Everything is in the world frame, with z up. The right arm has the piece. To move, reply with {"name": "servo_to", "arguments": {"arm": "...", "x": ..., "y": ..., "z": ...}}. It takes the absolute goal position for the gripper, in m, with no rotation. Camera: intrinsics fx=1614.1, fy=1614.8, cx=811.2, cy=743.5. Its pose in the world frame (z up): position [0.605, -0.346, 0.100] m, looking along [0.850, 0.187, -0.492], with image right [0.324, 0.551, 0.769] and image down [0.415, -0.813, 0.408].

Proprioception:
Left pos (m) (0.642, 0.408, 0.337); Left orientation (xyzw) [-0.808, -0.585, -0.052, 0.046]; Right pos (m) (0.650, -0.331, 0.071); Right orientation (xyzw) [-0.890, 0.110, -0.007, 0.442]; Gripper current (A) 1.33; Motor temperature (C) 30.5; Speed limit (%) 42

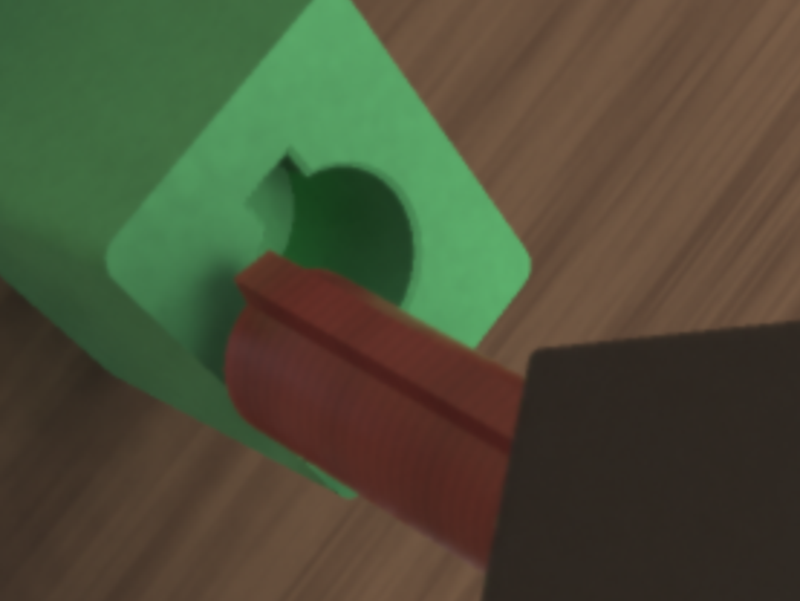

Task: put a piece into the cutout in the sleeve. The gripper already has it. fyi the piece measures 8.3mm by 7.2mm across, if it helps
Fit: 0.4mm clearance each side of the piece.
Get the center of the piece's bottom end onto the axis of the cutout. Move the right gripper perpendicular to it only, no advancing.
{"name": "servo_to", "arguments": {"arm": "right", "x": 0.651, "y": -0.326, "z": 0.071}}
